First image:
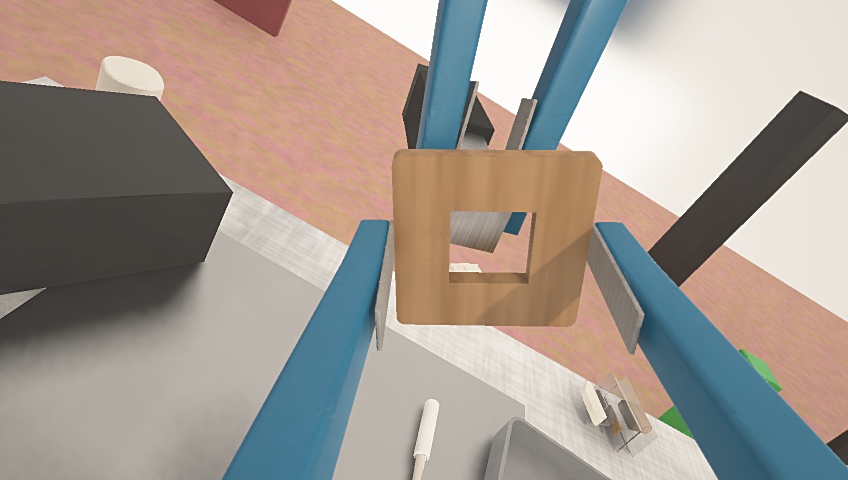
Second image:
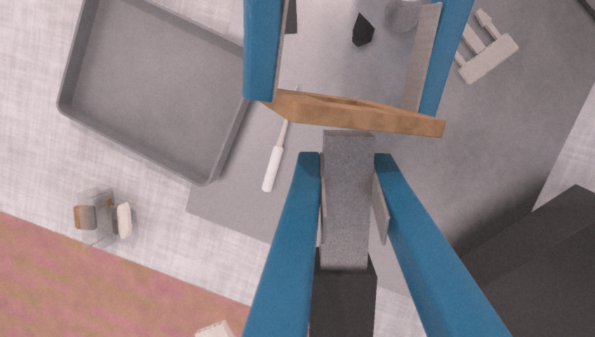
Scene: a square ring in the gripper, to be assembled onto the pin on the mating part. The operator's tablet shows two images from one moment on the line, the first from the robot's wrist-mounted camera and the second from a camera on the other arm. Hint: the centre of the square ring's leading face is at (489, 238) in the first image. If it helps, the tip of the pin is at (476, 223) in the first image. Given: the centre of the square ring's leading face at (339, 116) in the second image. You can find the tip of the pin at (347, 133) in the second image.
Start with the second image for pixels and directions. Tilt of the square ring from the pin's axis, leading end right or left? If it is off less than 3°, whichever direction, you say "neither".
Left
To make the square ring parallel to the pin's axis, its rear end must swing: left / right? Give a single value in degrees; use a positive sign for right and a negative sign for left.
-7.6
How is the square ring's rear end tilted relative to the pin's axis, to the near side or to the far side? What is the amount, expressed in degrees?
Near side, 0.9°
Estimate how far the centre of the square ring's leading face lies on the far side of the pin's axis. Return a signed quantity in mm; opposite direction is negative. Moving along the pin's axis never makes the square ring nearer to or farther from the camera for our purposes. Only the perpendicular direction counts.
0.6
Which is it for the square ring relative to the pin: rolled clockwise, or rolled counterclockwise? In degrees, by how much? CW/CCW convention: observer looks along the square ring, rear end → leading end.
Counterclockwise, 18.4°
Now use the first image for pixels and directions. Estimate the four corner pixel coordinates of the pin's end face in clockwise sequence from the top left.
(459, 190), (515, 205), (492, 253), (438, 240)
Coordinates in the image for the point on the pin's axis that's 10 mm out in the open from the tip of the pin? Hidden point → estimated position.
(482, 240)
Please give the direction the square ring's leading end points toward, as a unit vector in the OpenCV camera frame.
[0.02, -0.49, 0.87]
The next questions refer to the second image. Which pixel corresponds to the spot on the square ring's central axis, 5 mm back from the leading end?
(341, 104)
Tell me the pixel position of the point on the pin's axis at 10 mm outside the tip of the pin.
(348, 107)
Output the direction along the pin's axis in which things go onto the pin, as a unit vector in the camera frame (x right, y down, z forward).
[-0.02, 0.97, 0.22]
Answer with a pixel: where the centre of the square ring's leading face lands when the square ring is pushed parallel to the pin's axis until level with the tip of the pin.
(339, 132)
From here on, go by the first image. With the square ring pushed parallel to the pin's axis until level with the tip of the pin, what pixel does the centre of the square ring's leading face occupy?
(485, 227)
